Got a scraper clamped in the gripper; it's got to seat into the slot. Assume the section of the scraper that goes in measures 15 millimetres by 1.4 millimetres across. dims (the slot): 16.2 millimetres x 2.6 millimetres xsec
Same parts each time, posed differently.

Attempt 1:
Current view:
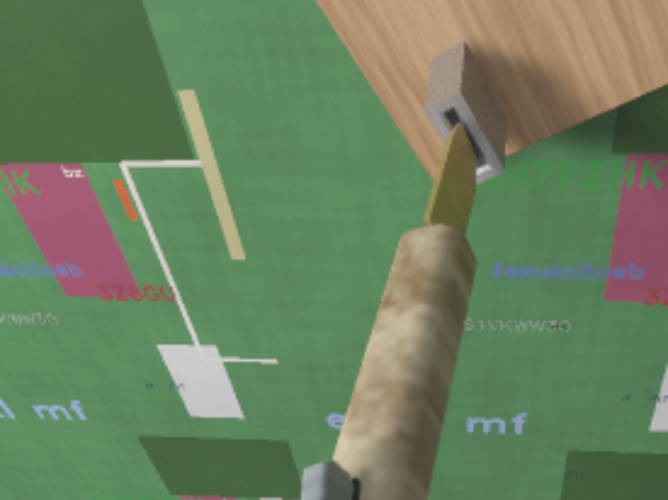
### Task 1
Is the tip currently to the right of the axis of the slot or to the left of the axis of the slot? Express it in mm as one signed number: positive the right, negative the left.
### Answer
0
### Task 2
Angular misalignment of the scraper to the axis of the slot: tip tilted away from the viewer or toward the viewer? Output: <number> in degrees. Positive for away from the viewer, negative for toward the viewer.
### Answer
-4
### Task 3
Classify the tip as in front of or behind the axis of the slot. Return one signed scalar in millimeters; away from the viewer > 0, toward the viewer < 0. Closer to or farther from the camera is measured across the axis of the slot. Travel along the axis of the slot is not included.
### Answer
0
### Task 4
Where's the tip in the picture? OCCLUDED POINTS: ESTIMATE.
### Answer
(467, 141)
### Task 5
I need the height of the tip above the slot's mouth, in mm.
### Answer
0 mm

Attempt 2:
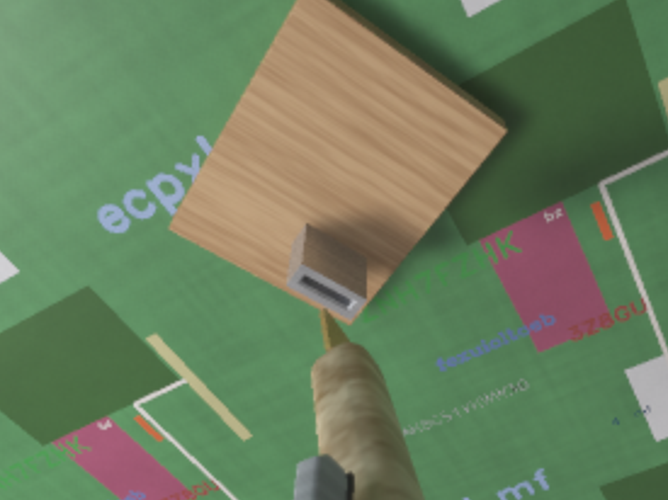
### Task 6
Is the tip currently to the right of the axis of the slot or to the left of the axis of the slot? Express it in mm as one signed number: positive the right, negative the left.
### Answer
3
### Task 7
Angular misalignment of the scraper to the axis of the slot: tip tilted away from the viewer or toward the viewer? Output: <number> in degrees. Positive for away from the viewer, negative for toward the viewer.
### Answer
18
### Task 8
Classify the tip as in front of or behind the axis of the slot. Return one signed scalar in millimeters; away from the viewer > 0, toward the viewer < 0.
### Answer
-5
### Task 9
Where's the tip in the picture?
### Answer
(335, 323)
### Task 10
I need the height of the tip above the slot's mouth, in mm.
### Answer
22 mm

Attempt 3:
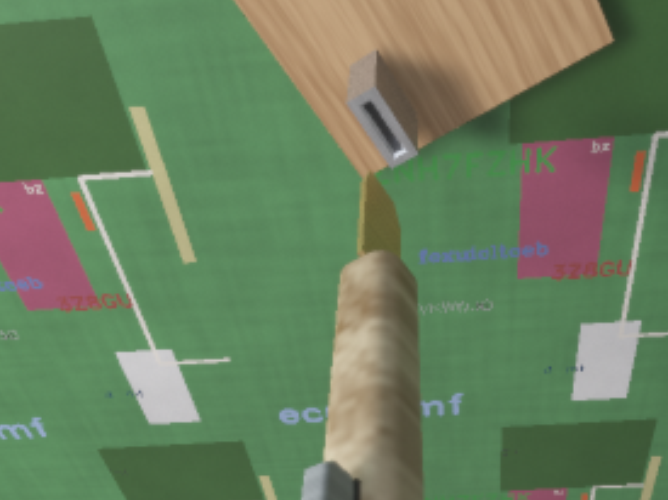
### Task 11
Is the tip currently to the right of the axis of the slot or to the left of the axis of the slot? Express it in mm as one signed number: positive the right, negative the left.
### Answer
0
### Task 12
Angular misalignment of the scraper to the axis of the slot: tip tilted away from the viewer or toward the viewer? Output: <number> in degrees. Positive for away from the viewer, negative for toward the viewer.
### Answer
0
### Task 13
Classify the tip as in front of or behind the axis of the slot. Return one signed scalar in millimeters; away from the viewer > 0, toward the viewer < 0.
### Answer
0
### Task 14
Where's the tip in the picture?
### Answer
(381, 187)
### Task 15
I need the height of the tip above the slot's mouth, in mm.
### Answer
30 mm

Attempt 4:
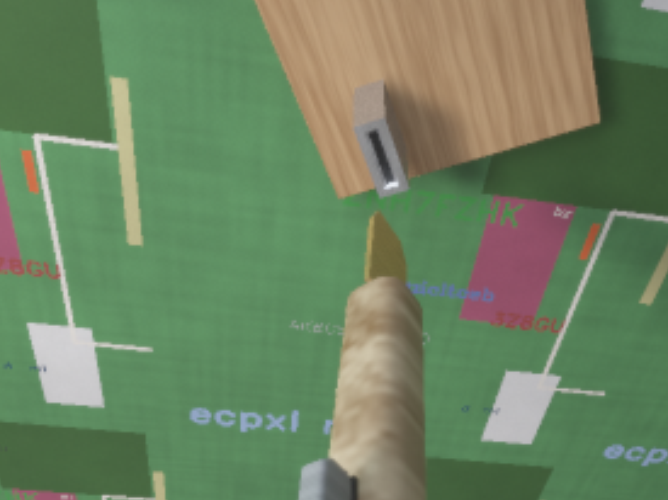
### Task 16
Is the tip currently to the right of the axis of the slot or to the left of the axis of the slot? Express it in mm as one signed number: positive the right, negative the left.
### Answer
1
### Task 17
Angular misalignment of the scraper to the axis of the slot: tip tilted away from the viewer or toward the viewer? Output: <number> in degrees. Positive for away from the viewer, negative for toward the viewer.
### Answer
6
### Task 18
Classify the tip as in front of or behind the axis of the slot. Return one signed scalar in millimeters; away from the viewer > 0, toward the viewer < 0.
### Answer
4
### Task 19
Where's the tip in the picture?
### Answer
(389, 226)
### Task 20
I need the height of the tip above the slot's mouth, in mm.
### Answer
27 mm

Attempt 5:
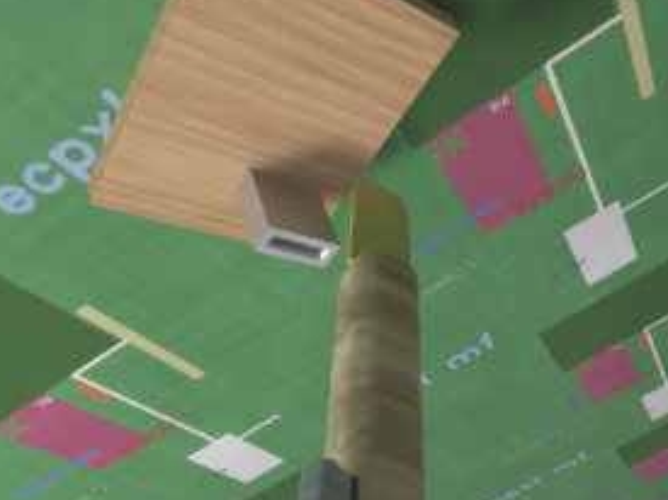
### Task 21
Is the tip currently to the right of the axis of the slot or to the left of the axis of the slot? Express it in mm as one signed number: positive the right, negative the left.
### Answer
26
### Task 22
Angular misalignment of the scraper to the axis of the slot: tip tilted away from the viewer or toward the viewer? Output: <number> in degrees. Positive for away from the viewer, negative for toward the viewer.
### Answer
16
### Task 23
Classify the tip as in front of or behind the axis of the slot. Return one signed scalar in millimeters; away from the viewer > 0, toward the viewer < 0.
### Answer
-20
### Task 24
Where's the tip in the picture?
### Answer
(381, 187)
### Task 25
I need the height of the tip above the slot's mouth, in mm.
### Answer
10 mm

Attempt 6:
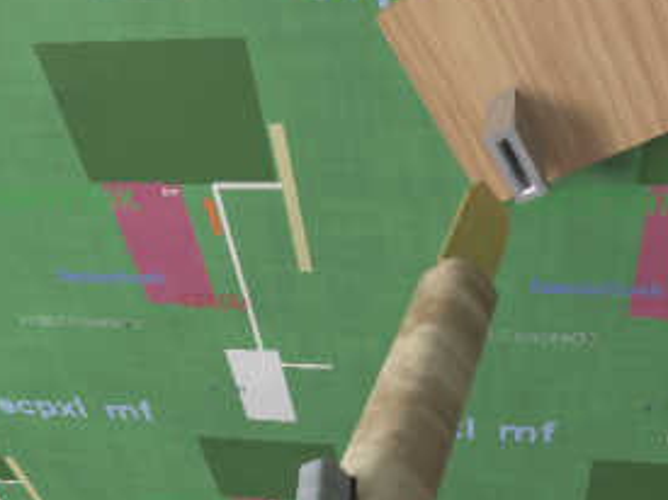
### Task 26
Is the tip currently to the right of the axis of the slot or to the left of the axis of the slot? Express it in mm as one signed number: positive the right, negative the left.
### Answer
-5
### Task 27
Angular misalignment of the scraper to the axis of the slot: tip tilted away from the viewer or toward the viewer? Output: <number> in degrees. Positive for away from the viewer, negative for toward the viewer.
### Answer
0
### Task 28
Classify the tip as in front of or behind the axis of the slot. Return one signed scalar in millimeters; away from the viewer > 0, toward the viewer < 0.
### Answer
-8
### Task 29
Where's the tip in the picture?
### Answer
(494, 195)
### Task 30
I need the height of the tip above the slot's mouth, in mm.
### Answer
29 mm

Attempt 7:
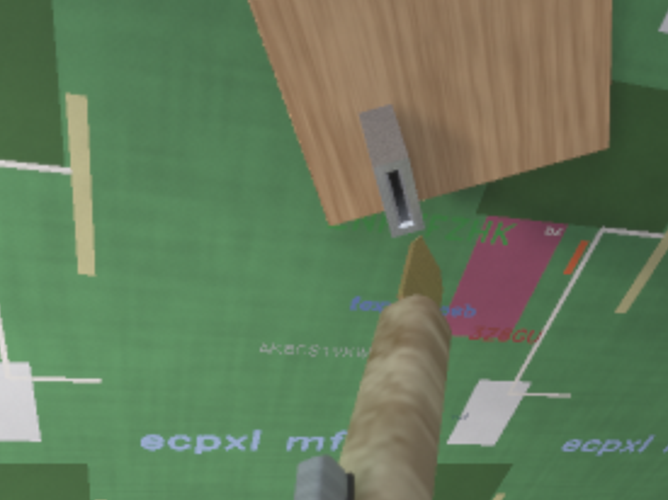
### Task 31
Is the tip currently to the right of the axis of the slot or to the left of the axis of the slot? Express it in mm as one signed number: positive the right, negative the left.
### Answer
3
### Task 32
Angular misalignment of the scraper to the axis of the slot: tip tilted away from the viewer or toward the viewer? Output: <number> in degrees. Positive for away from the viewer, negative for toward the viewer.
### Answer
19
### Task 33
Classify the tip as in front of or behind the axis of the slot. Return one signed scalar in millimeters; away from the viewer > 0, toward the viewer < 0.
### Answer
14
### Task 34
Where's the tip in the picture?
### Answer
(429, 253)
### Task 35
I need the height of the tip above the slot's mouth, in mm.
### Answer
7 mm

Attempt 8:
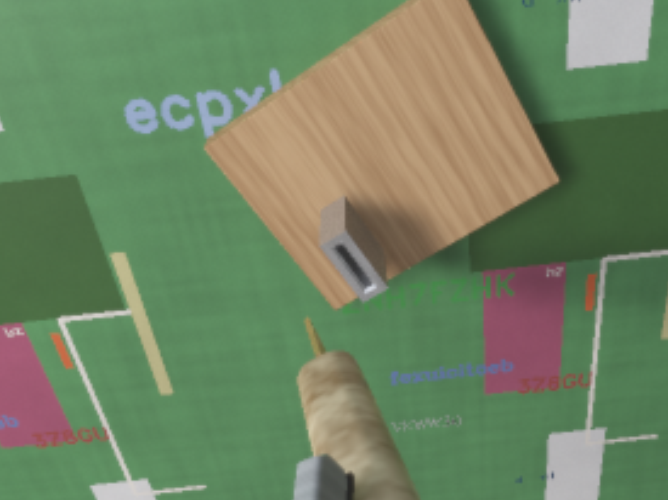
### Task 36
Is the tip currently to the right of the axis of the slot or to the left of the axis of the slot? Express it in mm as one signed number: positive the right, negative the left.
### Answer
-11
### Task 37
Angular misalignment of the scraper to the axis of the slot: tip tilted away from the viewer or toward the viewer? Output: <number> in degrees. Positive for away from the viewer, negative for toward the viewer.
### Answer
16
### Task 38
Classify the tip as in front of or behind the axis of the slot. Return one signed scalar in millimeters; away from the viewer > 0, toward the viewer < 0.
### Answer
7
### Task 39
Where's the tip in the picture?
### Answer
(316, 334)
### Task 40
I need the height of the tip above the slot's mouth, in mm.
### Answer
23 mm
